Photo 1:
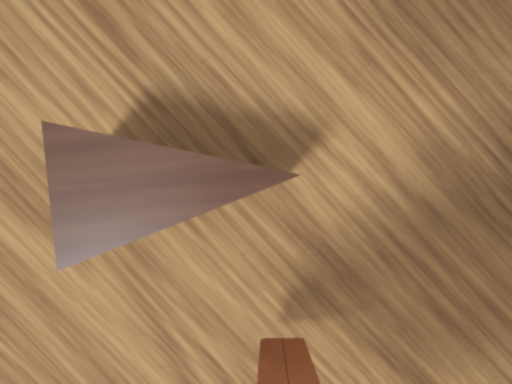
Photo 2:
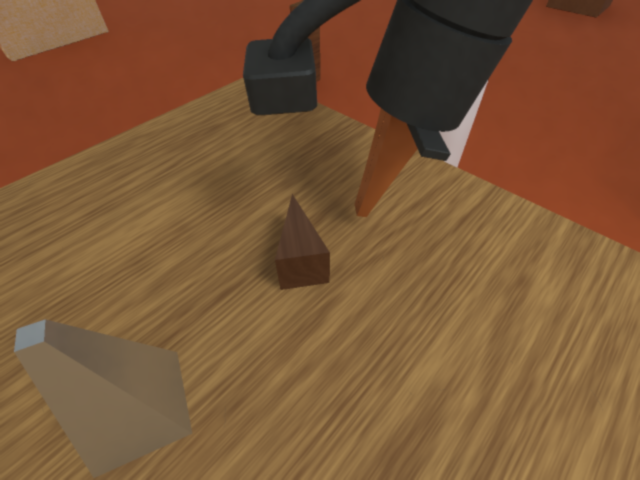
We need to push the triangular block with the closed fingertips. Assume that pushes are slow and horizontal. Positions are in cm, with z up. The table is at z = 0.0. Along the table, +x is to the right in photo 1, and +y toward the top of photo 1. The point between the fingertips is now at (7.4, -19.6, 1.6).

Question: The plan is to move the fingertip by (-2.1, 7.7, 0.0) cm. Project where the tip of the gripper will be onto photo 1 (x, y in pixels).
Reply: (218, 118)

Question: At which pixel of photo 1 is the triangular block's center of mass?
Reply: (155, 187)

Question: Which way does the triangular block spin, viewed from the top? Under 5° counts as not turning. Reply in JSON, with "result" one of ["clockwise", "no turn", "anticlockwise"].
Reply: {"result": "anticlockwise"}

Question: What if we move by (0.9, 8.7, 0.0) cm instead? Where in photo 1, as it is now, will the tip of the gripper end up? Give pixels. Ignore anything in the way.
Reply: (308, 86)

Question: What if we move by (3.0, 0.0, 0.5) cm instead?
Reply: (376, 354)

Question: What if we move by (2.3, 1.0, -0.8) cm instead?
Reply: (343, 307)

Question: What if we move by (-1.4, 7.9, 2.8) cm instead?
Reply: (236, 89)
